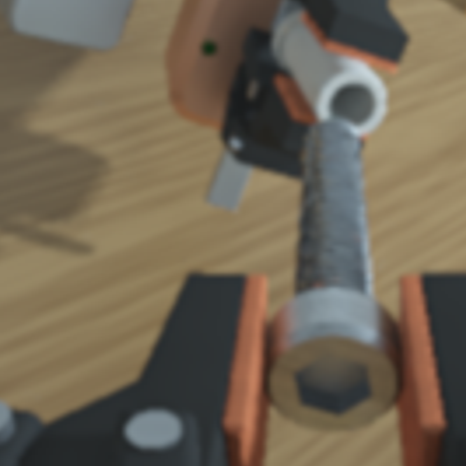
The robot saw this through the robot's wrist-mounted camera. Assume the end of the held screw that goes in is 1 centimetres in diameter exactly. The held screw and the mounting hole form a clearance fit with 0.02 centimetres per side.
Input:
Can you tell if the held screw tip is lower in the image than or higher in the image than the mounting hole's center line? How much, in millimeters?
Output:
4.2 mm higher
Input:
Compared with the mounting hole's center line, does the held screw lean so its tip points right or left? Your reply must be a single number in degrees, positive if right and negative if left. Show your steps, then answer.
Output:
Tip at [332, 142]
50 mm back along its center line: [332, 302]
If it were straight, that would be at [422, 298]
The difference has a component of 88.0 px left
At about 7.92 px/mm, that's 88.0 / 7.92 = 11.1 mm
Its rear end leans asin(11.1 / 50) = 13° that way, so its tip points right
Answer: 13
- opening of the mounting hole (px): [352, 105]
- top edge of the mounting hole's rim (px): [352, 81]
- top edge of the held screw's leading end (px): [332, 117]
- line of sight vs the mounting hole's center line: 25 degrees
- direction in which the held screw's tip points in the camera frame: [0.00, -0.35, 0.94]
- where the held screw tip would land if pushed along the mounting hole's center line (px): [302, 90]
